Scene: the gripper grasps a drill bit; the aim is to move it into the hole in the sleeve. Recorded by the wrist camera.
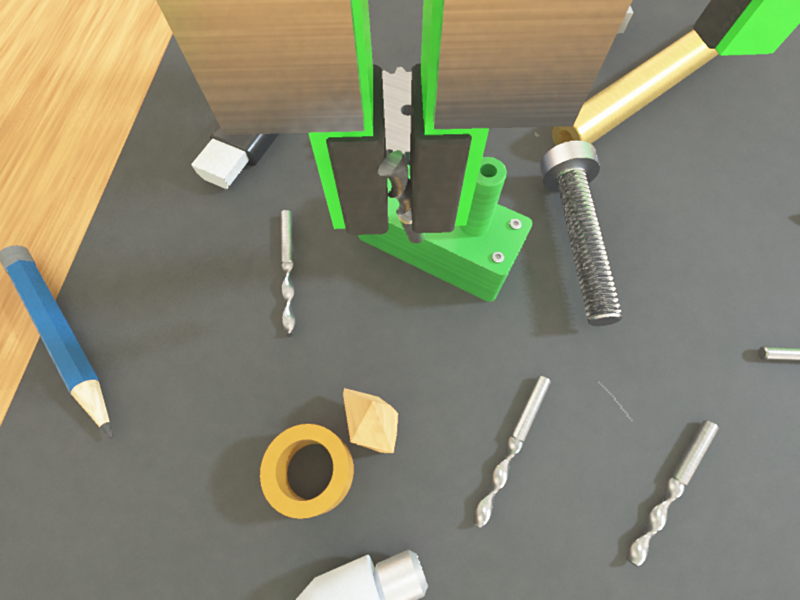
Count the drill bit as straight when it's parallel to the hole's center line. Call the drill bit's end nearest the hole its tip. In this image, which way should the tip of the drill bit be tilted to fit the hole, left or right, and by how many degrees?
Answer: Left, 2 degrees
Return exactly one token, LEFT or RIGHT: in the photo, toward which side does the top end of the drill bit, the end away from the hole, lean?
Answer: LEFT
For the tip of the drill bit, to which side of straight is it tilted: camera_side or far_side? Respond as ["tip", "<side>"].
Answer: ["tip", "far_side"]
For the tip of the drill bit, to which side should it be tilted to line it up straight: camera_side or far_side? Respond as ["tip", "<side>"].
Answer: ["tip", "camera_side"]
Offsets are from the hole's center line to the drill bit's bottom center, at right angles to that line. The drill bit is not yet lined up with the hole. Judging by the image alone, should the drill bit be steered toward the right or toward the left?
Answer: Toward the right
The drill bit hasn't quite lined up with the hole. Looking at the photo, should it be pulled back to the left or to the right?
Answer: It should be pulled back to the right.
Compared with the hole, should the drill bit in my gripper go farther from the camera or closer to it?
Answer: It should go farther from the camera.
